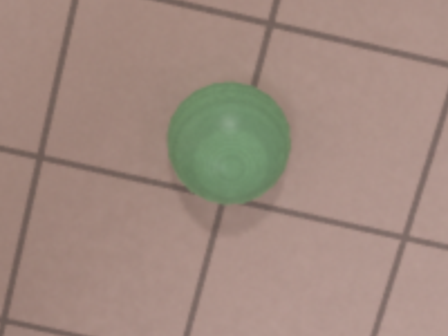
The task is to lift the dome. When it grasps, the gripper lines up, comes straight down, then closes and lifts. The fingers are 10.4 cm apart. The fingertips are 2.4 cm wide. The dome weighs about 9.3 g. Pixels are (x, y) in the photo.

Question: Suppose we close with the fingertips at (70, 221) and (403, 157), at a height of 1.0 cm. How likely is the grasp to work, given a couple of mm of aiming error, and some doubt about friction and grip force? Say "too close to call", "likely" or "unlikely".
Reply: too close to call
